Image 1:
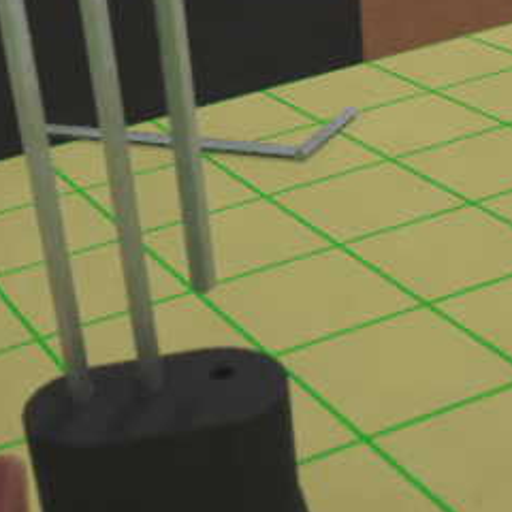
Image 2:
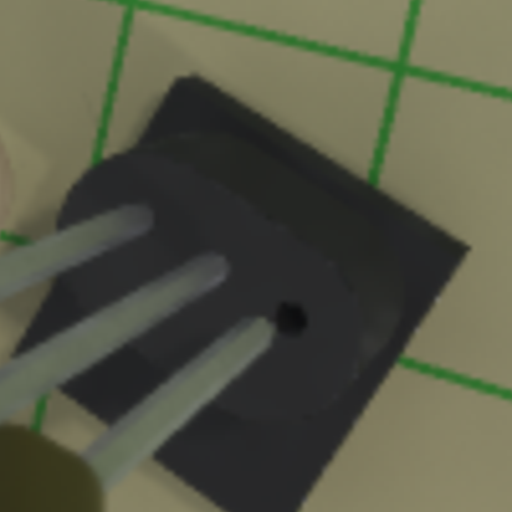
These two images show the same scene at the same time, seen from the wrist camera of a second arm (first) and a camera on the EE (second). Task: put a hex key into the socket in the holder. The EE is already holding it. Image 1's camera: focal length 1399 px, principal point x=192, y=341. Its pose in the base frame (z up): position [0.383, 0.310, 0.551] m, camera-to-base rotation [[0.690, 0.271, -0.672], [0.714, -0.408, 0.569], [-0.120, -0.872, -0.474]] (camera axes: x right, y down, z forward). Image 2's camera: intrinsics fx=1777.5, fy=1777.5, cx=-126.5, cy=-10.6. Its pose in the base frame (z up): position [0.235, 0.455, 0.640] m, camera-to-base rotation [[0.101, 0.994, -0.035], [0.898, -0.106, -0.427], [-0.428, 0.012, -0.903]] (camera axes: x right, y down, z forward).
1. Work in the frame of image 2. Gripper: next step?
Turn the hex key 10 deg clockwise, as seen from its tail end. Move the hex key 1.0 mm toward the bottom of the picture. Then guide it straight in.
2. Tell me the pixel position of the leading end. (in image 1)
x=203, y=288
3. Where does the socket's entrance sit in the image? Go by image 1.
x=222, y=372
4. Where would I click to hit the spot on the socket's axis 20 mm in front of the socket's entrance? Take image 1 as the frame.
x=204, y=231
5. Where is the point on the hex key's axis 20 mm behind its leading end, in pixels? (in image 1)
x=185, y=139
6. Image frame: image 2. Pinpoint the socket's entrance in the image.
x=289, y=319
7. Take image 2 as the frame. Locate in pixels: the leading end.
x=257, y=331
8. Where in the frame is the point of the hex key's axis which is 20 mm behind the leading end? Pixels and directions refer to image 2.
x=197, y=383
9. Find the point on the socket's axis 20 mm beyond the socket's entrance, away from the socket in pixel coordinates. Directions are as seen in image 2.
x=241, y=359
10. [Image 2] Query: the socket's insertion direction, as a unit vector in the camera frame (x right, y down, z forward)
[0.43, -0.01, 0.90]
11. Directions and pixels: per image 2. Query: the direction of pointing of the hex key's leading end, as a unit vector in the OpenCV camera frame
[0.44, -0.04, 0.89]
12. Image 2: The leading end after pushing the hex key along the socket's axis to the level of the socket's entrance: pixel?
x=285, y=309
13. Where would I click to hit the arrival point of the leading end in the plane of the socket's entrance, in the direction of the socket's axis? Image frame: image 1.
x=214, y=371
